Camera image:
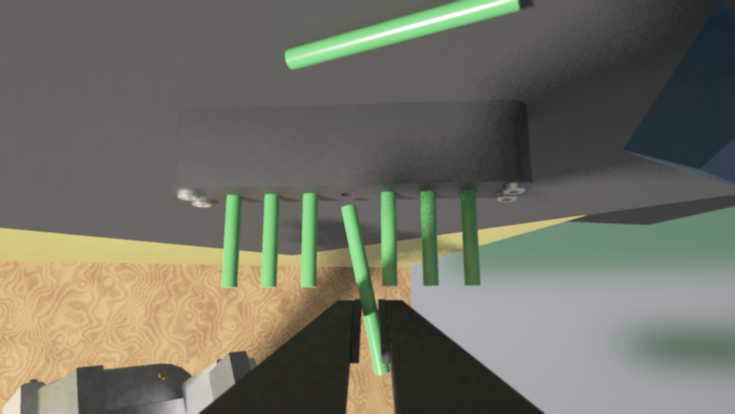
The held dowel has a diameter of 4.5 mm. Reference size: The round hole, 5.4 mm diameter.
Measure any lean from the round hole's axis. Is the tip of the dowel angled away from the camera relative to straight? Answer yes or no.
no
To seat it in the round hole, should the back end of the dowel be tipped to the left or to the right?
left
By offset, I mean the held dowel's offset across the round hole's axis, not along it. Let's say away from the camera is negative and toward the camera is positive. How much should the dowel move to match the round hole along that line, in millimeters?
+3 mm
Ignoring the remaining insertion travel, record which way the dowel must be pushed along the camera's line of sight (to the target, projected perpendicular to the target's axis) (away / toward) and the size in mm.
Toward, 3 mm
